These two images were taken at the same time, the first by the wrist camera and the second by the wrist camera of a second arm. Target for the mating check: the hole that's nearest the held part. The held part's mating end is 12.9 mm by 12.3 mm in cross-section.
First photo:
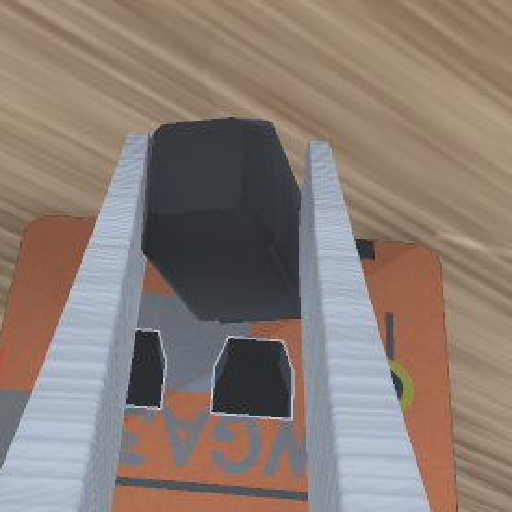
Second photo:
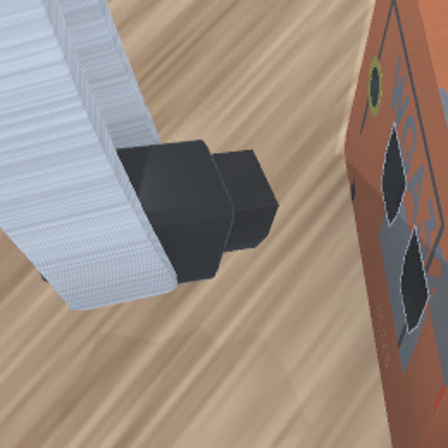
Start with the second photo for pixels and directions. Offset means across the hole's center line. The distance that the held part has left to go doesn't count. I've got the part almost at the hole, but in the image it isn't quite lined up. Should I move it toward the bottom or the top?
top

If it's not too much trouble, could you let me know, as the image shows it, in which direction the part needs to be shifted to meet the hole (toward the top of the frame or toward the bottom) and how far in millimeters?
Toward the top of the frame, 3.5 mm

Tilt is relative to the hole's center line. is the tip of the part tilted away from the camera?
yes

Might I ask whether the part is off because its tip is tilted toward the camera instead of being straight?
No

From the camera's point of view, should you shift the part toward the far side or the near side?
The near side

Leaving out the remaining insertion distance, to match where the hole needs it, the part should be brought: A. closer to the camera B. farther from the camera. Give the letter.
A

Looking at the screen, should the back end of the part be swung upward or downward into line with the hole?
upward
